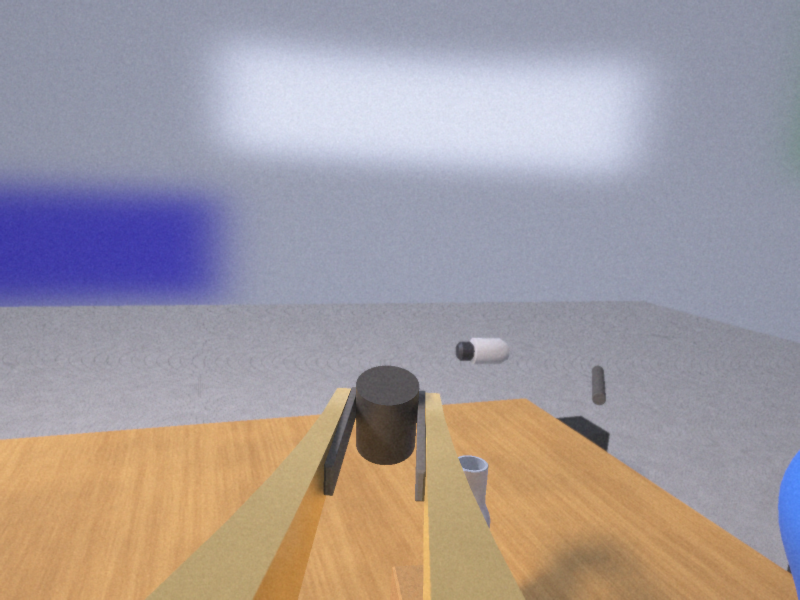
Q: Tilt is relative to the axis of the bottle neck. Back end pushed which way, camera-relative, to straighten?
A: Away from the camera.

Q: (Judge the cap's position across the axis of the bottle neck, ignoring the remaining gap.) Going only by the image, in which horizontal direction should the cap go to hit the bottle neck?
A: Rightward

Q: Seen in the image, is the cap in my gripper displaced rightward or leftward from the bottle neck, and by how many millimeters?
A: Leftward, 23.4 mm

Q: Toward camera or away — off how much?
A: 21.6 mm toward the camera.

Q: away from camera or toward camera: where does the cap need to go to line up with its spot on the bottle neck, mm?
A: away from camera, 21.6 mm

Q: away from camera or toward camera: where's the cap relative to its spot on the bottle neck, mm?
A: toward camera, 21.6 mm
